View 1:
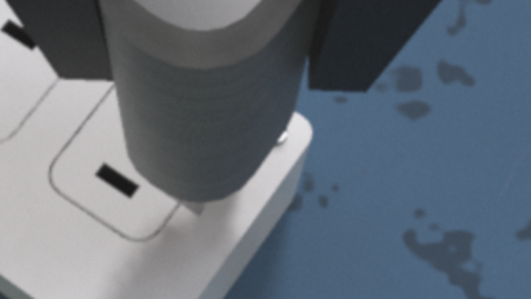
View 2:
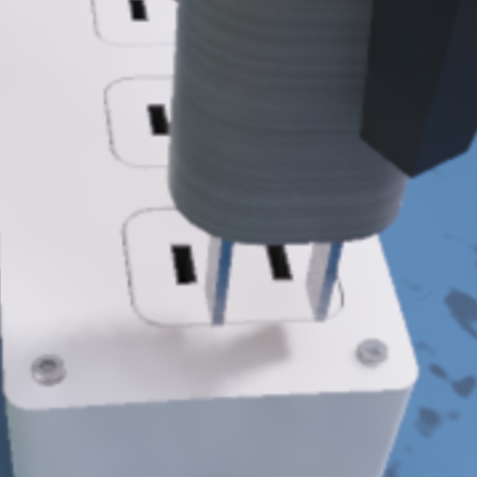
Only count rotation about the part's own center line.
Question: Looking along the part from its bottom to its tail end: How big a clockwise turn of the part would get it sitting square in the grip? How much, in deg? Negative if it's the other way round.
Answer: 31
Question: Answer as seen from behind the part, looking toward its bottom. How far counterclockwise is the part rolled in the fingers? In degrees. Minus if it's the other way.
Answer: -31
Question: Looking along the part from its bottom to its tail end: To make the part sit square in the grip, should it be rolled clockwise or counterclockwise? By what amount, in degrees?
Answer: clockwise, 31°
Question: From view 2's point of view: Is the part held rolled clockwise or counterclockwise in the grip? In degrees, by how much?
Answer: clockwise, 31°
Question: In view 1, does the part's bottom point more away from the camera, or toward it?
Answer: away
